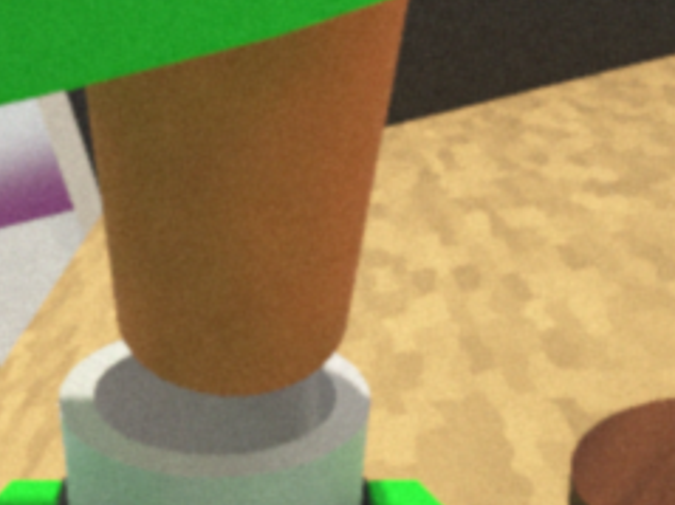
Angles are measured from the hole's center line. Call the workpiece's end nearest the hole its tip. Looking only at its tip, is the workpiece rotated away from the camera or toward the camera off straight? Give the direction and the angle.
Away from the camera, 22°
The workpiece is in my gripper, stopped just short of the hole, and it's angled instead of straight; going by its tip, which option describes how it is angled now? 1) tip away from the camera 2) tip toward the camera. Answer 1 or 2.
1
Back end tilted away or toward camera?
toward
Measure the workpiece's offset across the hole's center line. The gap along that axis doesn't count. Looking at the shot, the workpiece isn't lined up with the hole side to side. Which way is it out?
Right
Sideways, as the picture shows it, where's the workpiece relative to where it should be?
Too far right
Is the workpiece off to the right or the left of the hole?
It's off to the right.
